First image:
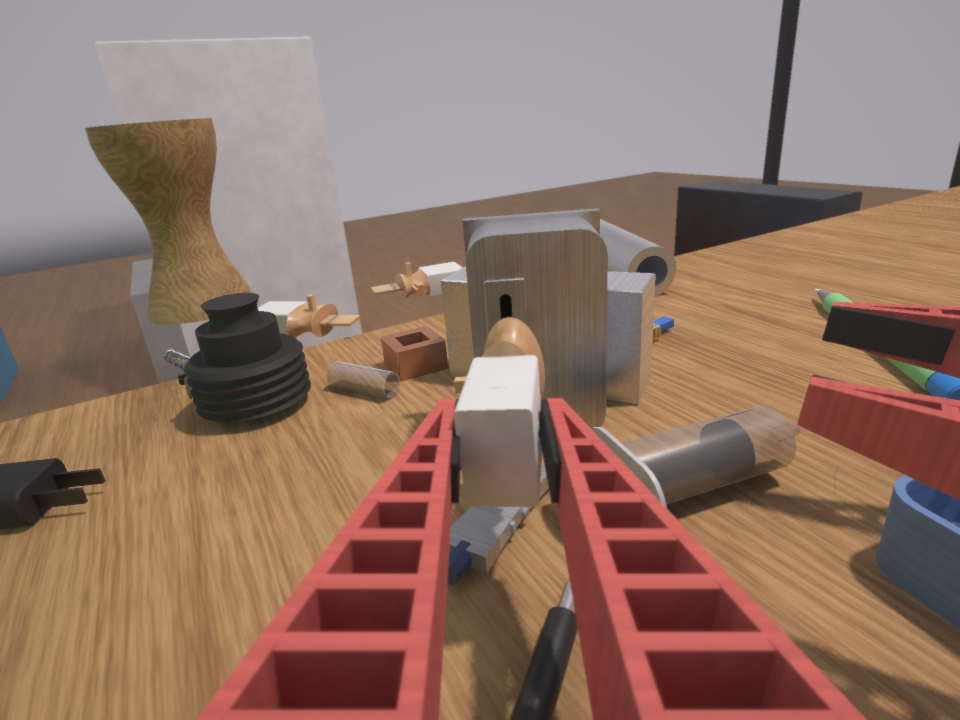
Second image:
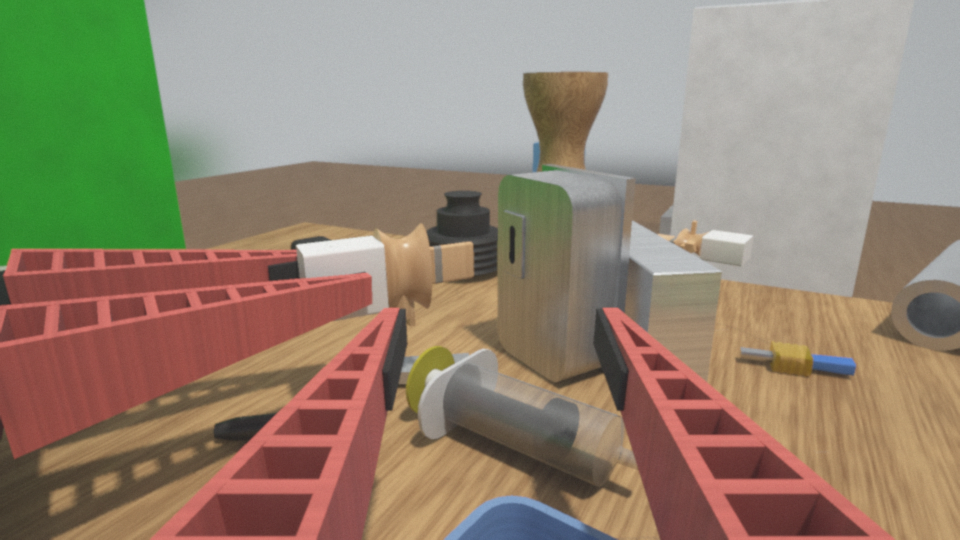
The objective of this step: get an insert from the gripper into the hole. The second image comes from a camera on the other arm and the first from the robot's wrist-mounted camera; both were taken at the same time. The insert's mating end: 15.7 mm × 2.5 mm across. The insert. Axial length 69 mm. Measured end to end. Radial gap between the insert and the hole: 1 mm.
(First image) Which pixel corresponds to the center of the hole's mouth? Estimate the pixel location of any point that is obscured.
(506, 316)

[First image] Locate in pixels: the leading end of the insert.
(518, 344)

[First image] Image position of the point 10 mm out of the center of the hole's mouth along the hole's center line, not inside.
(507, 325)

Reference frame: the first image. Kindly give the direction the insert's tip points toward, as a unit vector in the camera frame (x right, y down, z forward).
[0.13, -0.41, 0.90]

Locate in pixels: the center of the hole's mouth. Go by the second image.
(512, 244)

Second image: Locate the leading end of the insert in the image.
(472, 259)

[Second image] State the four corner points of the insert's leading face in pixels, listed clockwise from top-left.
(470, 242), (473, 243), (473, 277), (471, 275)

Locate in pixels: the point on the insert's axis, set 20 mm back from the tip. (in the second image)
(427, 266)

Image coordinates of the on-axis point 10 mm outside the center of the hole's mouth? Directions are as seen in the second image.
(493, 248)

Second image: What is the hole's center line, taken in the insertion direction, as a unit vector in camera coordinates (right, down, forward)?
[0.85, -0.16, 0.50]

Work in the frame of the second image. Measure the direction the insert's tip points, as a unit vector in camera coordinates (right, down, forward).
[0.90, -0.14, 0.41]

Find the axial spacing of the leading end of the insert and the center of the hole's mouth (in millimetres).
23.0

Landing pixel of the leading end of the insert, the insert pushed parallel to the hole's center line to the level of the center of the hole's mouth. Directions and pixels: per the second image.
(516, 251)

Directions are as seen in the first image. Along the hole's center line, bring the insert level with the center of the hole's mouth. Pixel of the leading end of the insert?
(516, 321)

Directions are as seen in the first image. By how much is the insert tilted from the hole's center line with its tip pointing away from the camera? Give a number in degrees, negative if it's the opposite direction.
0

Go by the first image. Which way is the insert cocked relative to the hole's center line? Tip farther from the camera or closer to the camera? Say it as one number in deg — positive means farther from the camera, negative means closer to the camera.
0

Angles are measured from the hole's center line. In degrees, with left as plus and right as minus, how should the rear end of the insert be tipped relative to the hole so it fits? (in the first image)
-6°

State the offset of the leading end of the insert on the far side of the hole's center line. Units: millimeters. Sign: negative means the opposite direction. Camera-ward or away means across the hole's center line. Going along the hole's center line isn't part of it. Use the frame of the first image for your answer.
2.4

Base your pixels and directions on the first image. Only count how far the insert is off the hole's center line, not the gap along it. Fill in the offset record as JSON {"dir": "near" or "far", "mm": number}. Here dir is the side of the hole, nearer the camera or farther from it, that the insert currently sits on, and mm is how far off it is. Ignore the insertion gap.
{"dir": "far", "mm": 2.4}

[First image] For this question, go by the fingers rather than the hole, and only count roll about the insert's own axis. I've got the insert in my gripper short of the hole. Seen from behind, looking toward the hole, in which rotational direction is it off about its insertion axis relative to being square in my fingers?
Counter-clockwise

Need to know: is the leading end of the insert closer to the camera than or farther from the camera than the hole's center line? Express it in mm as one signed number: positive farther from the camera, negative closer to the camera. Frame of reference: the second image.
-2.7

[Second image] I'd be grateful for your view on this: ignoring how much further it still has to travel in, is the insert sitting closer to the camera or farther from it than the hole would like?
closer
